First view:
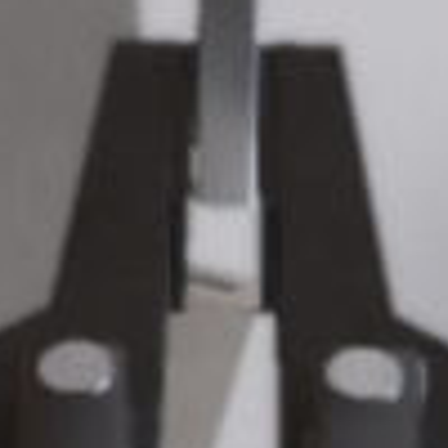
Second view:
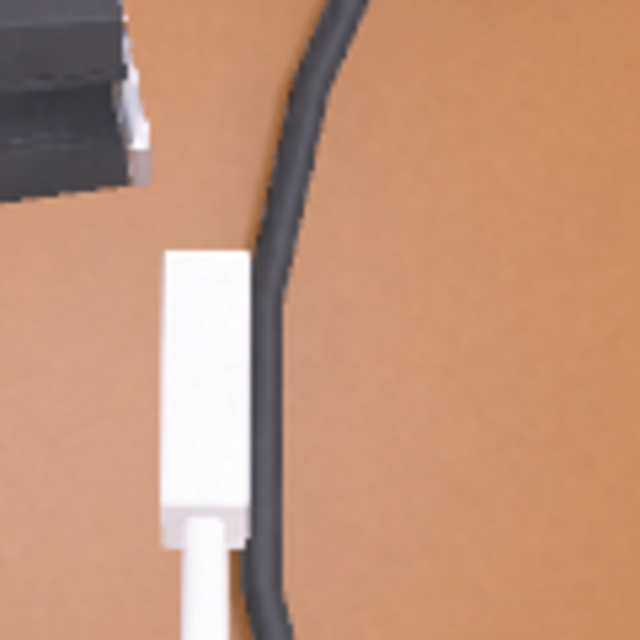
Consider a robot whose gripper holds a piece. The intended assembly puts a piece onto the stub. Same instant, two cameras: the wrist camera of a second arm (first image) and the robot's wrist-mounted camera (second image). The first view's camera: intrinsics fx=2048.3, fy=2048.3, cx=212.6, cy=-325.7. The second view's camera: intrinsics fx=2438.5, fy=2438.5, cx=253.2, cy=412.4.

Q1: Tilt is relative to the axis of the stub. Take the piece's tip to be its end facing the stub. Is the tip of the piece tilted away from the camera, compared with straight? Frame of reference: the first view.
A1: Yes
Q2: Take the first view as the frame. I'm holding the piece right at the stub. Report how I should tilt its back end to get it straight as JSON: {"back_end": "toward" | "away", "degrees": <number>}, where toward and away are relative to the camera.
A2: {"back_end": "away", "degrees": 10}
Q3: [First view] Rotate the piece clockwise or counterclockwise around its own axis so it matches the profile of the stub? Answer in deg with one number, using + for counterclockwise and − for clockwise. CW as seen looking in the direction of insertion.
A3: 0
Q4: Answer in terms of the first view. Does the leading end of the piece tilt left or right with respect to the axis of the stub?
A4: right
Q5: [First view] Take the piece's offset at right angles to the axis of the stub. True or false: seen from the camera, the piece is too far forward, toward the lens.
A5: False
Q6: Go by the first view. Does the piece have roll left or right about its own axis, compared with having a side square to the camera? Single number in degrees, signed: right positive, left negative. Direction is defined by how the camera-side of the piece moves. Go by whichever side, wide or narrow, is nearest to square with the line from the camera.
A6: 8
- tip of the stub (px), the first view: (223, 204)
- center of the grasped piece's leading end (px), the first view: (206, 281)
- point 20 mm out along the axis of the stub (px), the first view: (220, 392)
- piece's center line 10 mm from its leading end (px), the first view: (176, 379)
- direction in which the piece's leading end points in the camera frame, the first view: [0.27, -0.94, -0.19]
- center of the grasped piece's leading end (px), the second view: (205, 276)
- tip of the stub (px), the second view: (141, 168)
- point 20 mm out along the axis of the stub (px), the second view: (180, 366)
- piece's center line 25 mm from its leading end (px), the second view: (204, 587)
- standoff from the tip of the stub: 10.6 mm
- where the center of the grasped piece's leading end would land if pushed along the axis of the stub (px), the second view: (183, 175)
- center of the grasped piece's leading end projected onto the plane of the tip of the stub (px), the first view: (208, 181)
